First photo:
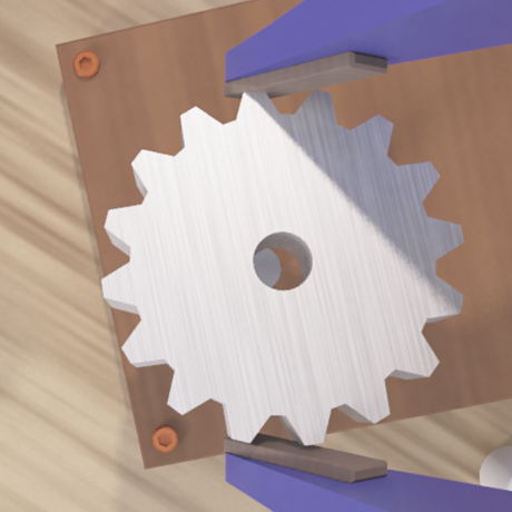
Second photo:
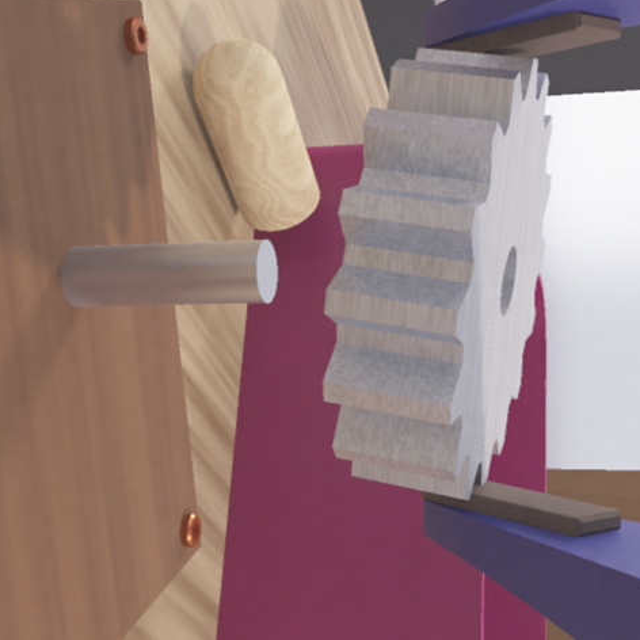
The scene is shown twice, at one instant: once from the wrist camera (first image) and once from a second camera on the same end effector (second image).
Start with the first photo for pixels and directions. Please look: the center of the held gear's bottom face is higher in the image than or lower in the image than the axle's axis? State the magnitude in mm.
0.3 mm lower

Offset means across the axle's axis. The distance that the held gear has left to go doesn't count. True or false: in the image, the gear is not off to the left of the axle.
True

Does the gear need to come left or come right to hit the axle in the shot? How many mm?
Left, 2.1 mm

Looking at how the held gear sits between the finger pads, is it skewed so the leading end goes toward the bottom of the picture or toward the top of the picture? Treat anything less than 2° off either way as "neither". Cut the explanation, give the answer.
Down

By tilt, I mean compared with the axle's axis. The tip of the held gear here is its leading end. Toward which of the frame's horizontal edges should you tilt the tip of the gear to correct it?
Toward the top edge

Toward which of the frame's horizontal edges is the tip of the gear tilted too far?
Toward the bottom edge

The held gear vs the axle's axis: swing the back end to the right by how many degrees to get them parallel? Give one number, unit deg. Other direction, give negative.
-3

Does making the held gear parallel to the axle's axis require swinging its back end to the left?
Yes
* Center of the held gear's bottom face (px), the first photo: (274, 274)
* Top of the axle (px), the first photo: (257, 268)
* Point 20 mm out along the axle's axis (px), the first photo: (260, 272)
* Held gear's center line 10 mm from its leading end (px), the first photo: (280, 264)
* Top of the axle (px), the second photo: (267, 271)
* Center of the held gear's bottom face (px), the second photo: (398, 264)
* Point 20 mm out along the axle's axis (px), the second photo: (428, 266)
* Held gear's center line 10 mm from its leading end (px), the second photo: (482, 277)
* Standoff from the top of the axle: 16.9 mm
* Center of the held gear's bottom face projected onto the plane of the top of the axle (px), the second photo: (261, 268)
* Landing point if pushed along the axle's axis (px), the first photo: (270, 271)
